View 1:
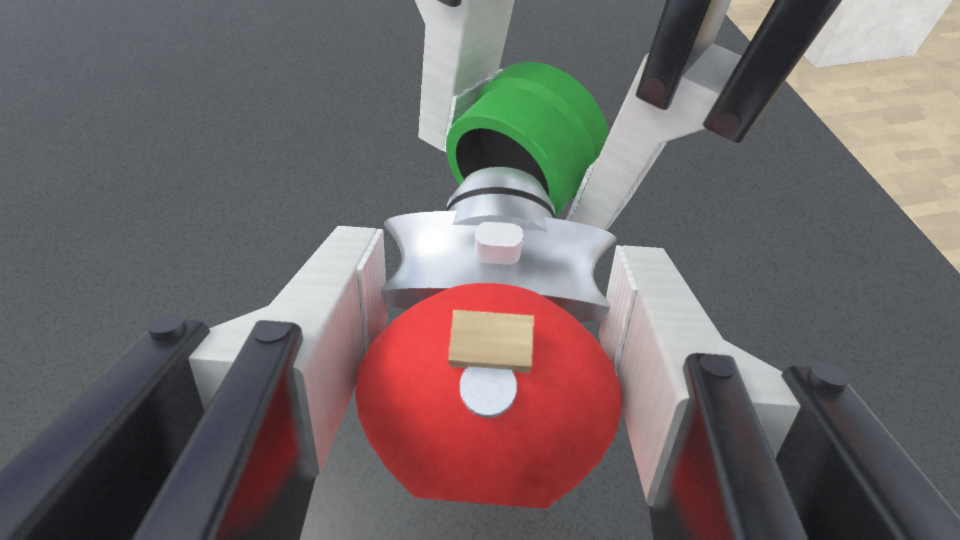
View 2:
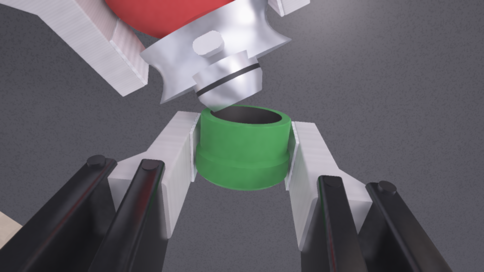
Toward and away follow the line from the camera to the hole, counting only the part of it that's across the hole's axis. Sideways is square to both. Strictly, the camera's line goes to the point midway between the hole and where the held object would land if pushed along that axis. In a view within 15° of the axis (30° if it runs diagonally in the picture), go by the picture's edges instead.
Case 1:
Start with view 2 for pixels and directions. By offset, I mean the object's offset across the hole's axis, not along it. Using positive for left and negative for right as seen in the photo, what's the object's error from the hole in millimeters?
+4 mm
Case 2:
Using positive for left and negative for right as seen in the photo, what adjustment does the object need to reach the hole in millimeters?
-4 mm
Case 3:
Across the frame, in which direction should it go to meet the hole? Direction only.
right
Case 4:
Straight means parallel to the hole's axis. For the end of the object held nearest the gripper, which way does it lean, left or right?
left
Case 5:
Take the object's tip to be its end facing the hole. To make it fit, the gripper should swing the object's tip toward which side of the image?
Left
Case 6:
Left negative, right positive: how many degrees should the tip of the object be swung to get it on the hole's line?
-30°
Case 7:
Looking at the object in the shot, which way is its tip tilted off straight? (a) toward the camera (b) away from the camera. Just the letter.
a
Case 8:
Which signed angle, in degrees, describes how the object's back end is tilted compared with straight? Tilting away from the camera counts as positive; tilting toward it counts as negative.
+8°
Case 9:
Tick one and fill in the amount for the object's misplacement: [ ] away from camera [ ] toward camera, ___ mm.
Toward camera, 2 mm
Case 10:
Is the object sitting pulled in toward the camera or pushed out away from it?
Pulled in toward the camera, 2 mm.
